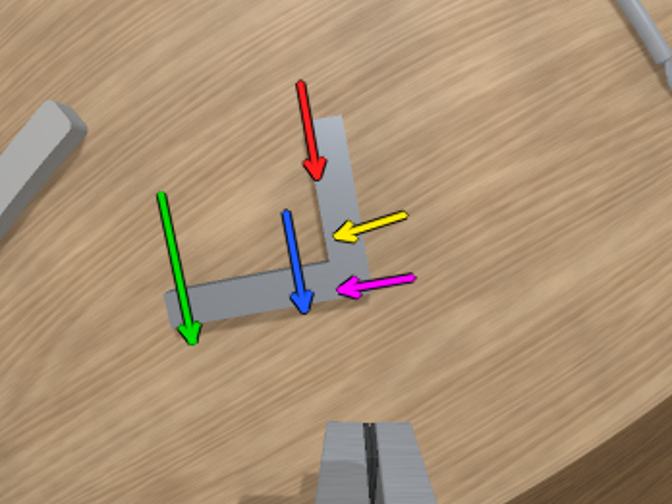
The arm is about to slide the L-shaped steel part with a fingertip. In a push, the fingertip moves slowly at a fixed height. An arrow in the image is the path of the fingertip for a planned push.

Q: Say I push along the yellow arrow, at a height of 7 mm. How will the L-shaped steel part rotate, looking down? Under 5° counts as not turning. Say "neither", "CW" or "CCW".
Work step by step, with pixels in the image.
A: The push goes from [404, 214] to [337, 236].
In the image, it goes mostly left.
The center of mass is at [293, 250].
The push's line passes through the center of mass.
Pushing left, through the center of mass, slides it with almost no turn.
Answer: neither
